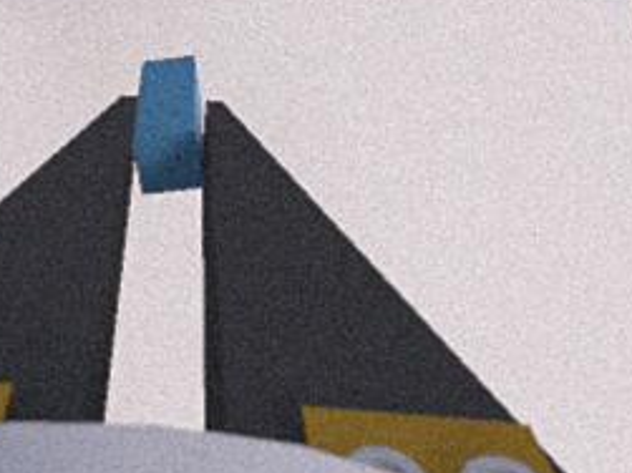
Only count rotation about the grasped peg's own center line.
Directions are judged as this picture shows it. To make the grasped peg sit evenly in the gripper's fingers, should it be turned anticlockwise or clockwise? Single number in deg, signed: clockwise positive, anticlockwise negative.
11.2

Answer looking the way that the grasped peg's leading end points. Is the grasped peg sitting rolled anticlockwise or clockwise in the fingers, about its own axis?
Anticlockwise

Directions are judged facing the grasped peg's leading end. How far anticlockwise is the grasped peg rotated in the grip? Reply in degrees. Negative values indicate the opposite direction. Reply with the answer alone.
-11.2
